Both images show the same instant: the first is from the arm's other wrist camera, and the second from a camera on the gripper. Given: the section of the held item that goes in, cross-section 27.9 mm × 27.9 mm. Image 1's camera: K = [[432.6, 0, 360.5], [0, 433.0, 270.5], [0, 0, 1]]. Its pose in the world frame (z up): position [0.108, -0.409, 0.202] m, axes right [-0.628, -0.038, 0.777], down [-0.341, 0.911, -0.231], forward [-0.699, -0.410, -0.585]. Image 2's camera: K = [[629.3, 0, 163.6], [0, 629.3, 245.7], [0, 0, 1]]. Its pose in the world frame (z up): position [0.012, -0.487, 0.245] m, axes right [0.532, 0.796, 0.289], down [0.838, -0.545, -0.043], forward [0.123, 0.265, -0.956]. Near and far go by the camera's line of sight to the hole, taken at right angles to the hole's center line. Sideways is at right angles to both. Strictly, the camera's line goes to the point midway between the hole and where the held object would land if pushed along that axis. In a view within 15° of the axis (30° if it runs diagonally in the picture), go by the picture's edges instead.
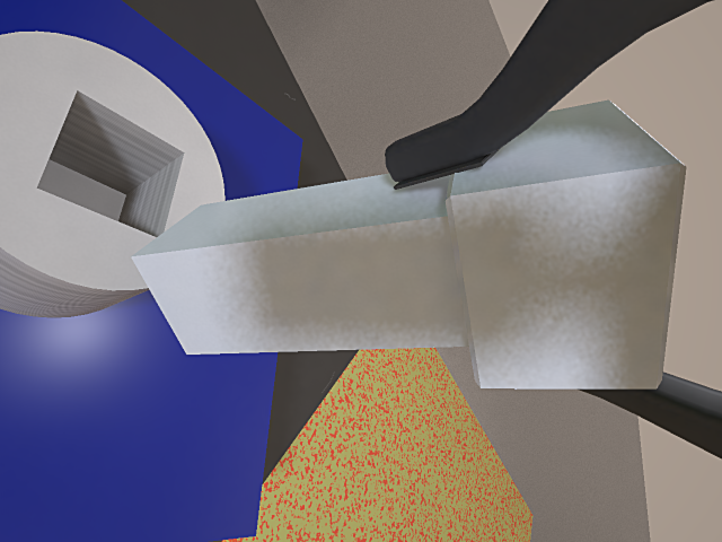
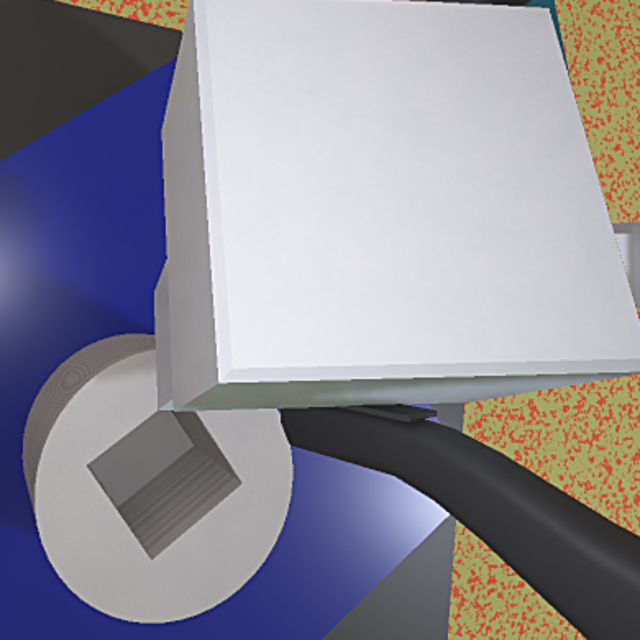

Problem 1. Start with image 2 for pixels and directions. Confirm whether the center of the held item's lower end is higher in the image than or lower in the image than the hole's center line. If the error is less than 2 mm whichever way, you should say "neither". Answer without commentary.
higher
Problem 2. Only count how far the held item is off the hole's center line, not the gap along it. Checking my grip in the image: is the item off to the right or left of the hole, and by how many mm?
Right, 9 mm
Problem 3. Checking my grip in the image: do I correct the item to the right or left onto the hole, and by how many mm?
Left, 9 mm
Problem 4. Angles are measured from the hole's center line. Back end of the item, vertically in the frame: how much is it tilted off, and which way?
17°, up
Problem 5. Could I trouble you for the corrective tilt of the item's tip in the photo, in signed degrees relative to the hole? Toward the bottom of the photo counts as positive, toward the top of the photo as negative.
-17°
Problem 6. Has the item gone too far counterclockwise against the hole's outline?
No
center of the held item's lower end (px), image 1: (194, 276)
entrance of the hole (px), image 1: (121, 167)
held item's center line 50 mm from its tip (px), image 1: (379, 257)
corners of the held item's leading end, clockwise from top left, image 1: (130, 256), (200, 205), (239, 290), (186, 354)
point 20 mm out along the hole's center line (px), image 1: (160, 135)
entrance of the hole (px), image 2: (167, 474)
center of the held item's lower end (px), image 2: (213, 349)
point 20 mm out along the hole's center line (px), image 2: (194, 503)
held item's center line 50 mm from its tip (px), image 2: (270, 296)
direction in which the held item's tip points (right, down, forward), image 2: [-0.11, 0.33, 0.94]
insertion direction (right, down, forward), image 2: [-0.29, 0.04, 0.96]
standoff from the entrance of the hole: 9 mm
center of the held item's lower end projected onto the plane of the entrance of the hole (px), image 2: (201, 345)
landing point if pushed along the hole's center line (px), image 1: (176, 283)
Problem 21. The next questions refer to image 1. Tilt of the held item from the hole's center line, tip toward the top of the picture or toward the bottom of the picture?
up
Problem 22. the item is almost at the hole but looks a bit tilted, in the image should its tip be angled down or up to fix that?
its tip should be angled down.
